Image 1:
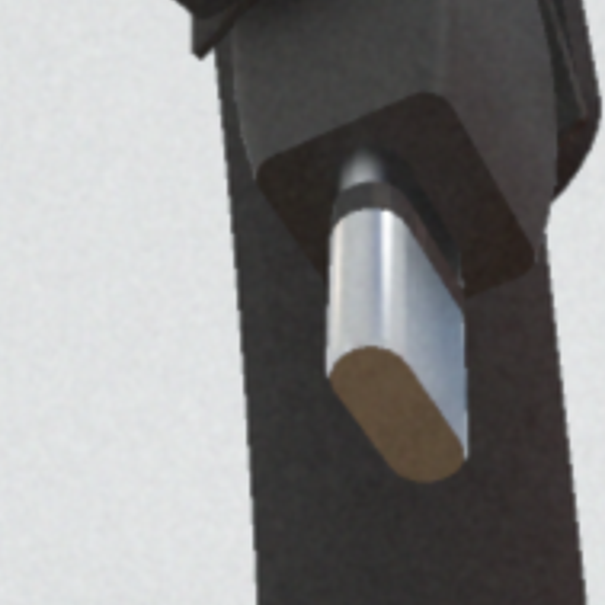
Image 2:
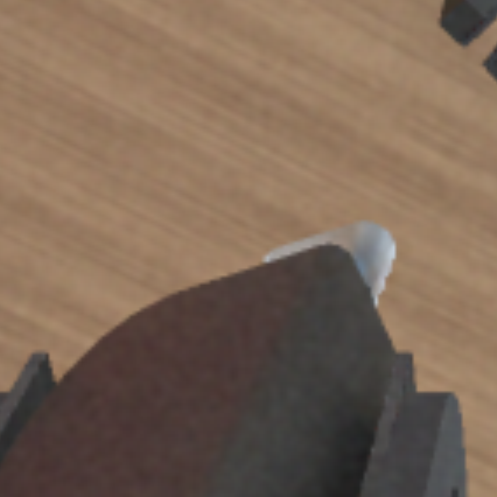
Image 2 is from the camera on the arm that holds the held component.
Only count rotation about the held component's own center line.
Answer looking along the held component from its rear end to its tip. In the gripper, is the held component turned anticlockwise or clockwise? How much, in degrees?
19° anticlockwise
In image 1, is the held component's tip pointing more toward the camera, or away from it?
Toward
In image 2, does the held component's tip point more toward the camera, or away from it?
Away
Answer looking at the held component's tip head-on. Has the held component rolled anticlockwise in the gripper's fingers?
No
